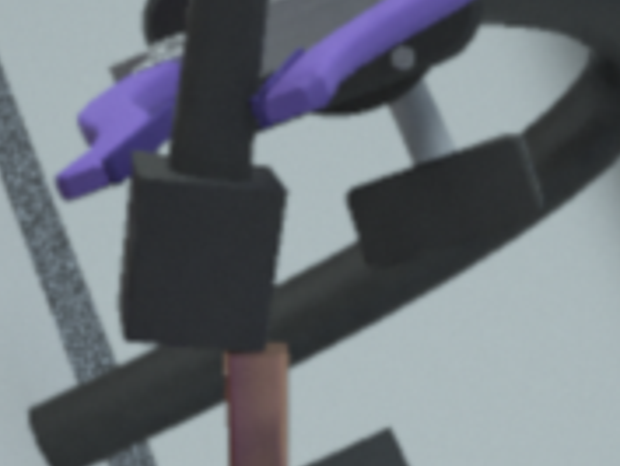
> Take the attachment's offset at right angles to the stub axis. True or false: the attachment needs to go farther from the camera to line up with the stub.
False
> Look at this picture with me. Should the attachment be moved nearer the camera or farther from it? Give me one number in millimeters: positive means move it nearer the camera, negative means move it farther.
+4.2 mm
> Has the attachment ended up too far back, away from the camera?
Yes
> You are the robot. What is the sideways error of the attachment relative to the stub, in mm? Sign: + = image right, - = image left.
-8.8 mm
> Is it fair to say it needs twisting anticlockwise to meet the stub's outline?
No
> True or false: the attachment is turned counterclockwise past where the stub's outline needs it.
True
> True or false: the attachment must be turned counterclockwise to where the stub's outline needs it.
False
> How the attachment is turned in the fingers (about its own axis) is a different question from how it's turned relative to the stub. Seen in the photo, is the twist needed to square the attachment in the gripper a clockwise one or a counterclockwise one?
It's a clockwise twist.
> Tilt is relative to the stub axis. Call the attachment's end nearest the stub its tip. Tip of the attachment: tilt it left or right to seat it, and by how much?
Right by 9°
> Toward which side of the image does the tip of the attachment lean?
Left
